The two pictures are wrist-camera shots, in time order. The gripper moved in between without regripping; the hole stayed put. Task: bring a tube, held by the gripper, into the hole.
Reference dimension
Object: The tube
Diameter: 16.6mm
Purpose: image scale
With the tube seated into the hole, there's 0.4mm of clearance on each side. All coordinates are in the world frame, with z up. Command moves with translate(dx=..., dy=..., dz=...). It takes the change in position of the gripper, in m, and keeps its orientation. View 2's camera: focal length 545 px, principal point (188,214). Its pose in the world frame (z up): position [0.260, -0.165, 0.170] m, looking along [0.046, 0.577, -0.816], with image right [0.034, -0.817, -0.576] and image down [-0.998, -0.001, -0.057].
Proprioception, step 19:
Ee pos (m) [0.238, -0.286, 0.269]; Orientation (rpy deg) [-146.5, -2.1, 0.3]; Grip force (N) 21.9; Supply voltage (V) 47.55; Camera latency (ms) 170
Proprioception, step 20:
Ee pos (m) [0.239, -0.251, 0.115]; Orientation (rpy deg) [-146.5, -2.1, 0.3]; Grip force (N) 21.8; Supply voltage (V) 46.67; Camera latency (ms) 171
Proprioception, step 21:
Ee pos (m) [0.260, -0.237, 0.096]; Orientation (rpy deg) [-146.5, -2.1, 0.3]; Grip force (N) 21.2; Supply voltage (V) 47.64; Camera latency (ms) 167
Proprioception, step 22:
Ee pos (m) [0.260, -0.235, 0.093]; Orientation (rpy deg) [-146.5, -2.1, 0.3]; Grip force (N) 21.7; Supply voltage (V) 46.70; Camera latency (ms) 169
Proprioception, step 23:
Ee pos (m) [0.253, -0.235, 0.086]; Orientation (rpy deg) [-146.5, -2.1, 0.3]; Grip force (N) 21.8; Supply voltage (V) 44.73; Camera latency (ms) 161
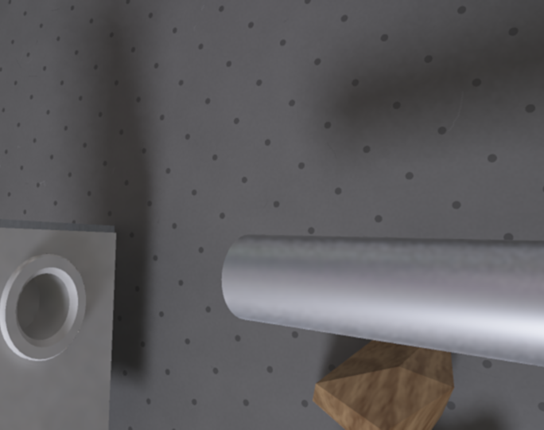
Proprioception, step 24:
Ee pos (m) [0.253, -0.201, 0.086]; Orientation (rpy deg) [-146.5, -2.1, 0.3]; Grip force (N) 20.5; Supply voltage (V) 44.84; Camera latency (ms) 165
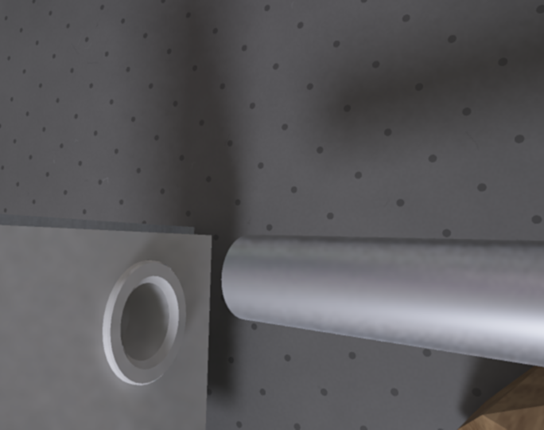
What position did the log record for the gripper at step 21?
[0.260, -0.237, 0.096]
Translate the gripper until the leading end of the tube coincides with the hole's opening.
translate(dx=-0.012, dy=0.025, dz=-0.001)
